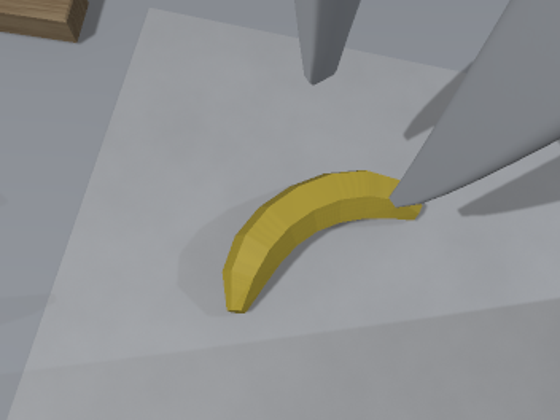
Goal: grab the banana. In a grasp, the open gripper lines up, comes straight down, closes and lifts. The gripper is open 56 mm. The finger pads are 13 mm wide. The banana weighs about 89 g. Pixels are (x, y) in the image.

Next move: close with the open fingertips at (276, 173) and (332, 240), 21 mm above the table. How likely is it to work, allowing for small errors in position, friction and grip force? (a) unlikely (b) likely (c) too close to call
c
